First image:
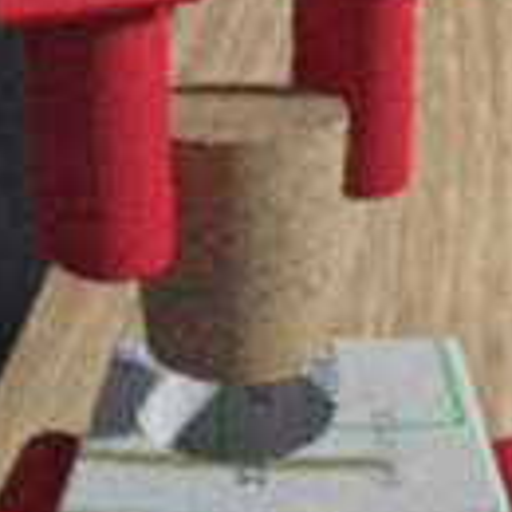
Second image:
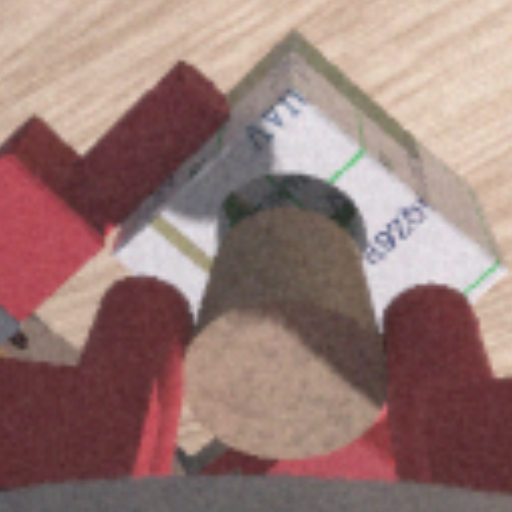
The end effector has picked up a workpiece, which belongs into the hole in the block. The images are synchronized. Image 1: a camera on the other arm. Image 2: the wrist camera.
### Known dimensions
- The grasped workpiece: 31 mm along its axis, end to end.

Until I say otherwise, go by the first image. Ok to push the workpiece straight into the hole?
Yes. It's lined up and straight, so guide it straight in.
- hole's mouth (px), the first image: (236, 407)
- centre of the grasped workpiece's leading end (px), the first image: (235, 339)
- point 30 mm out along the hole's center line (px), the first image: (235, 202)
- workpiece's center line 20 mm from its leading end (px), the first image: (235, 196)
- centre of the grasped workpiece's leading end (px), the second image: (288, 271)
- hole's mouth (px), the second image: (288, 241)
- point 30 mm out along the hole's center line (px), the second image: (286, 336)
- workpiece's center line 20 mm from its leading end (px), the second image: (286, 339)
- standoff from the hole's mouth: 10.7 mm
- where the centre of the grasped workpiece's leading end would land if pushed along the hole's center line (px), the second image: (288, 241)
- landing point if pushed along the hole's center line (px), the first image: (236, 407)
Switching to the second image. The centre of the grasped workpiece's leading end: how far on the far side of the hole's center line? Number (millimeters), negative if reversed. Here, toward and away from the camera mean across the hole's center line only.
0.0
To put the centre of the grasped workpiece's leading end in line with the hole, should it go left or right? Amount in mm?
0.0 mm
